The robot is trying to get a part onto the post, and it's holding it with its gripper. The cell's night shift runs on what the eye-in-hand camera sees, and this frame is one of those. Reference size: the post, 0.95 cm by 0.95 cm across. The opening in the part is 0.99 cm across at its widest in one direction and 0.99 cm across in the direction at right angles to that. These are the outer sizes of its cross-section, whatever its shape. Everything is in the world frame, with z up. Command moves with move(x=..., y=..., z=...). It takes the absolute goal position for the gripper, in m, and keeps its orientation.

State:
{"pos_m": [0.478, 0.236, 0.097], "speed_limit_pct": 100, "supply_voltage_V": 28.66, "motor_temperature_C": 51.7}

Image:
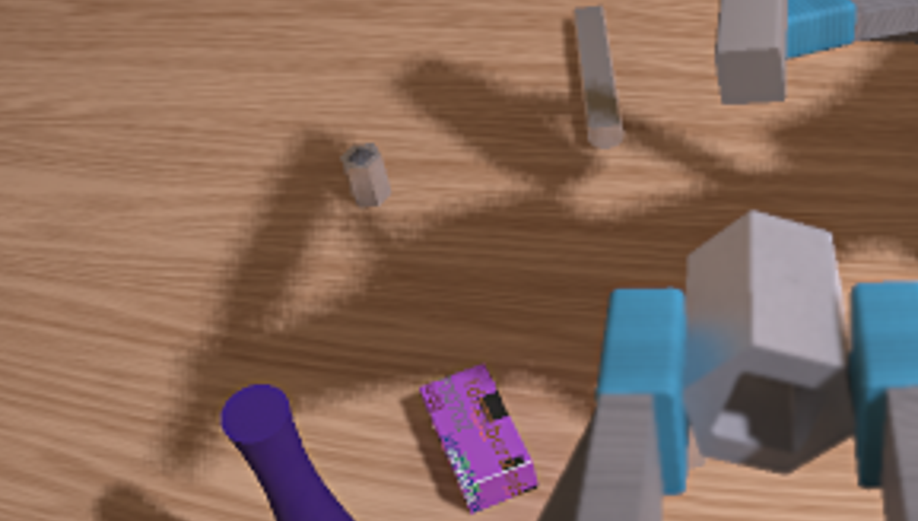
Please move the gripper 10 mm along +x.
move(x=0.488, y=0.236, z=0.097)
